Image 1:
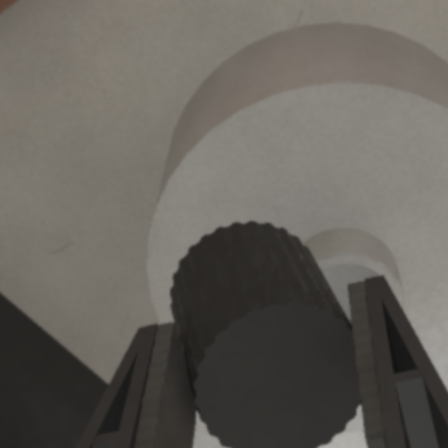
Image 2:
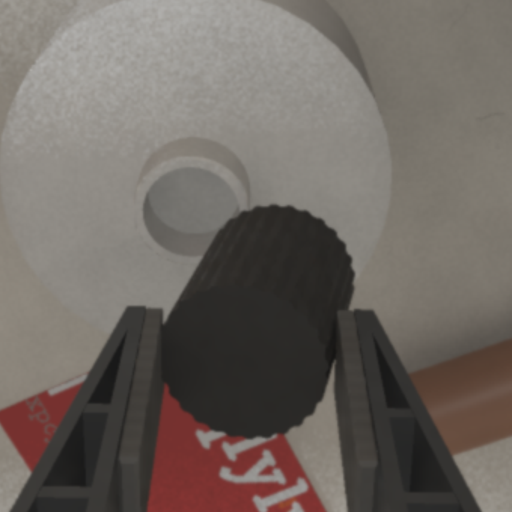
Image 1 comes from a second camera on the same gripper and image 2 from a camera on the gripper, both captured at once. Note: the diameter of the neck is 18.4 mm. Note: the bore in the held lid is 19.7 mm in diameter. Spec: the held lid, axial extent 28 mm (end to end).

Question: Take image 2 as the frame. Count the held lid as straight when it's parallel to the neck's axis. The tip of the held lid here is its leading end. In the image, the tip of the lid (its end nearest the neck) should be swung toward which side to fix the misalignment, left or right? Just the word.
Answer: left

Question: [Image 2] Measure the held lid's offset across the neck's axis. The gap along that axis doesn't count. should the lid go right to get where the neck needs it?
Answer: no

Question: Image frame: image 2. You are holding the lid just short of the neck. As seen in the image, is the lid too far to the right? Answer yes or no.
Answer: Yes

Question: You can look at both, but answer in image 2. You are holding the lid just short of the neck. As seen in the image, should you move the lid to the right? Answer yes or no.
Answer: No

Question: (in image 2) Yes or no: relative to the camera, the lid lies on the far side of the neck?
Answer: Yes

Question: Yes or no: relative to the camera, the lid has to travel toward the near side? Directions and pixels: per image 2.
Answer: Yes
